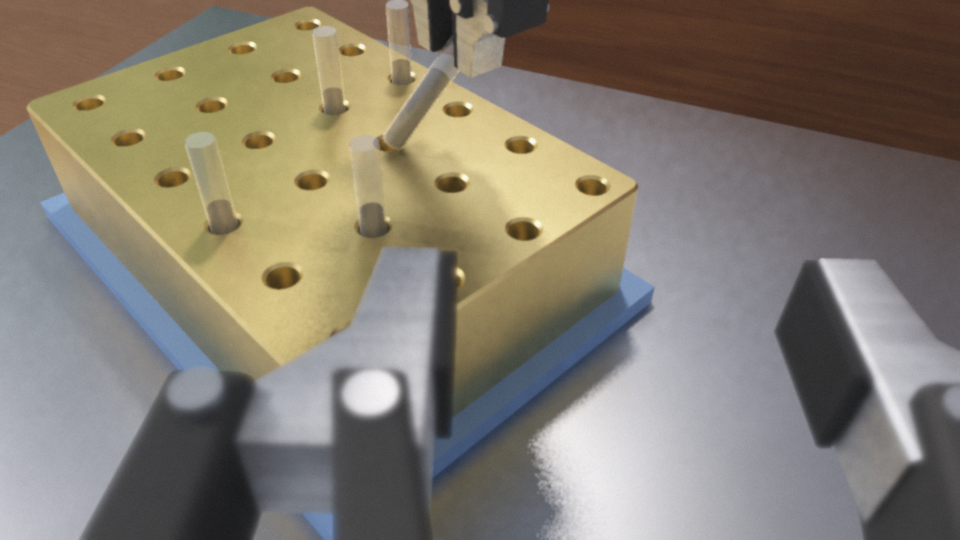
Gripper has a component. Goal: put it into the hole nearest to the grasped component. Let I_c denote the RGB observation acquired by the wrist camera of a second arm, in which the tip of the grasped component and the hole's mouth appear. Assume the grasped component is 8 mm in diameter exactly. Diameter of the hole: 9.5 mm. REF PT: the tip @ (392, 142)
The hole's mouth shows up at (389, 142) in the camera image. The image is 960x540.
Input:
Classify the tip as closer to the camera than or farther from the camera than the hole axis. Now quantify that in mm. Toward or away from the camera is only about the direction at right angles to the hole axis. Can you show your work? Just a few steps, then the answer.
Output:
Tip at (392, 142), hole at (389, 142)
Gap along the axis ≈ 2.2 mm
Pushed straight in, it lands at (393, 148)
Its miss has a component of 5.9 px closer to the camera
Scale that way ≈ 1.63 px/mm
Offset = 5.9 / 1.63 = 3.6 mm
So: Closer, 3.6 mm
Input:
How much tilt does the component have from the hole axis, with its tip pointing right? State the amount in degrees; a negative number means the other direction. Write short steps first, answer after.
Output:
Tip at (392, 142)
30 mm back along its center line: (440, 74)
If it were straight, that would be at (385, 60)
The difference has a component of 53.9 px right
At about 3.21 px/mm, that's 53.9 / 3.21 = 16.8 mm
Its back end leans asin(16.8 / 30) = 34° that way, so its tip points left
So: -34
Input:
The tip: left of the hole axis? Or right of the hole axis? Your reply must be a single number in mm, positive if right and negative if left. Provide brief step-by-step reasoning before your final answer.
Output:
Tip at (392, 142), hole at (389, 142)
Gap along the axis ≈ 2.2 mm
Pushed straight in, it lands at (393, 148)
Its miss has a component of 3.0 px right
Scale that way ≈ 2.96 px/mm
Offset = 3.0 / 2.96 = 1.0 mm
So: 1.0
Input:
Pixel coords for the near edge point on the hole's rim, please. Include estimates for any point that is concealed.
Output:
(390, 150)
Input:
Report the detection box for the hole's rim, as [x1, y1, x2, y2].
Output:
[375, 134, 403, 150]
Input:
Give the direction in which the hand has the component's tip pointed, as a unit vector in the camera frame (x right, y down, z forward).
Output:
[-0.57, 0.63, 0.54]
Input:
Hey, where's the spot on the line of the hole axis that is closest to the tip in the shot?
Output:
(389, 136)
